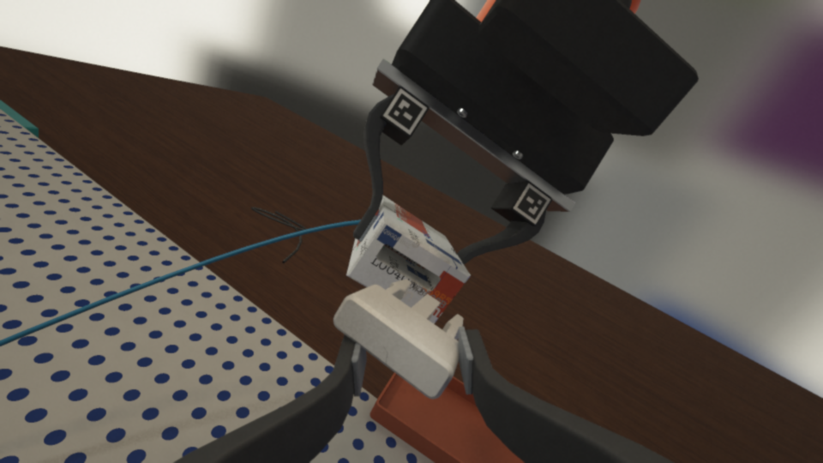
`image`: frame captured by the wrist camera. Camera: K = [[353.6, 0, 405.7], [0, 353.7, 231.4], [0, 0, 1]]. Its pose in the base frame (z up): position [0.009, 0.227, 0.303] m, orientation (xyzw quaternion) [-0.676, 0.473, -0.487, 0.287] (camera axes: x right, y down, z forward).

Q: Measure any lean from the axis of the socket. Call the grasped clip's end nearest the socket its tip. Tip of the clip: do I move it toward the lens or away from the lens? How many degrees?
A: Toward the lens, 19°

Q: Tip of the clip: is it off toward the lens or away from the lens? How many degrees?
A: Away from the lens, 19°

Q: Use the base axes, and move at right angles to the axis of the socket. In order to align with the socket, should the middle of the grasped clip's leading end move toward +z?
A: yes

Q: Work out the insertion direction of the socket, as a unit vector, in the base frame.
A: [0.98, 0.10, -0.15]

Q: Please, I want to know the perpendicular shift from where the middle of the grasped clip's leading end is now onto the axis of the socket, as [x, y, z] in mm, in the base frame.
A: [-0.2, 7.9, 3.5]

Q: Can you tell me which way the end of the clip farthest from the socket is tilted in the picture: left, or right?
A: Left

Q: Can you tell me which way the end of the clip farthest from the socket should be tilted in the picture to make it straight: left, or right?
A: Right

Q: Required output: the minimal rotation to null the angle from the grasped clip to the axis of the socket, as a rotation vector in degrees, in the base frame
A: [4, -5, 23]

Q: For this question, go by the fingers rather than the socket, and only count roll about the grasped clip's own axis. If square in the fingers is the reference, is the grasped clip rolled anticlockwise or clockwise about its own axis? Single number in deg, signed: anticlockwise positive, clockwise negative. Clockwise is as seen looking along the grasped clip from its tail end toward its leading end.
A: -33

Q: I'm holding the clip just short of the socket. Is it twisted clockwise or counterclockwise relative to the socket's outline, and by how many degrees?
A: Counterclockwise, 4 degrees.

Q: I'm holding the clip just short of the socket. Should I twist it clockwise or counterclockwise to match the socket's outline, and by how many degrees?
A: Clockwise, 4 degrees.

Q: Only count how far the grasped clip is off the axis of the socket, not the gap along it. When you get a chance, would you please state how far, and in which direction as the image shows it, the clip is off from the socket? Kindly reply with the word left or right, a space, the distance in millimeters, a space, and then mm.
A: right 4.3 mm

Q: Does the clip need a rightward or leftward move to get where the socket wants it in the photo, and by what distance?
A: Leftward, 4.3 mm

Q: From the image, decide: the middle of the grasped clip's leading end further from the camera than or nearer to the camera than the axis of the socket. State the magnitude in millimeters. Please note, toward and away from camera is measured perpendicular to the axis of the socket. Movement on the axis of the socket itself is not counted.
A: further, 7.5 mm

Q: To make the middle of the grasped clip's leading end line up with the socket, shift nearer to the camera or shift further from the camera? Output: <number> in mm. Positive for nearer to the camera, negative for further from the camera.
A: 7.5

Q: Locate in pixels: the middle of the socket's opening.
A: (408, 268)

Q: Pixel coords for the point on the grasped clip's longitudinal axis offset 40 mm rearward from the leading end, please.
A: (398, 337)

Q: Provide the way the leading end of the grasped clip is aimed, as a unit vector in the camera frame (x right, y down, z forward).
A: [0.27, -0.01, 0.96]

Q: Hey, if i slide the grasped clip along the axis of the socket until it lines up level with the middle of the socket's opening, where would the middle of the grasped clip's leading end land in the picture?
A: (422, 281)

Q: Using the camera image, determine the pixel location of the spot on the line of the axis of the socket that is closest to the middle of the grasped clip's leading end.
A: (413, 290)

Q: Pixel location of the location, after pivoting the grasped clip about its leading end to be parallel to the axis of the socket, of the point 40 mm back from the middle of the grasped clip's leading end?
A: (449, 375)
